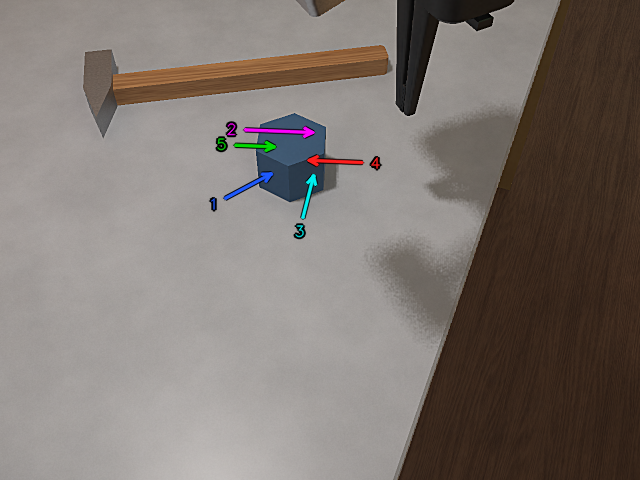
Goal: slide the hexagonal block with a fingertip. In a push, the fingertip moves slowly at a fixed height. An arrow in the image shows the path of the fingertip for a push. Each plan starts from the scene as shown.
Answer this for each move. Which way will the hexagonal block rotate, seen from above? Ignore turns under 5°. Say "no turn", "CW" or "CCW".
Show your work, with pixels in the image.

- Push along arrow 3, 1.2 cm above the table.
Center of mass: (292, 157)
Path: (302, 217) to (313, 175)
Looking along the push, its line passes 1.9 cm right of the center of mass.
Pushing on the right turns it counterclockwise.
Answer: CCW

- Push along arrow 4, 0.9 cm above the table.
Center of mass: (292, 157)
Path: (361, 162) to (309, 160)
Looking along the push, its line passes 0.9 cm right of the center of mass.
Pushing on the right turns it counterclockwise.
Answer: CCW
